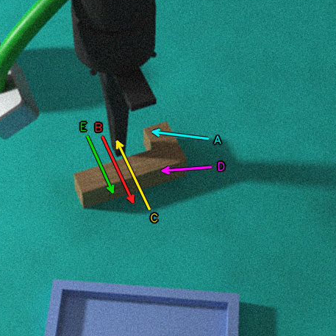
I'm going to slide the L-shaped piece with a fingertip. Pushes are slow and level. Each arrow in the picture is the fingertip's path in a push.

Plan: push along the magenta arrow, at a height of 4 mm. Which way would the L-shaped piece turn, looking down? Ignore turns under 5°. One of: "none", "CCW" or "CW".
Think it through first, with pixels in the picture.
The push goes from (210, 167) to (162, 170).
In the picture, it goes mostly left.
The center of mass is at (136, 168). Projected to the push's height, it's at (136, 173).
The push's line passes through the center of mass.
Pushing left, through the center of mass, slides it with almost no turn.
Answer: none
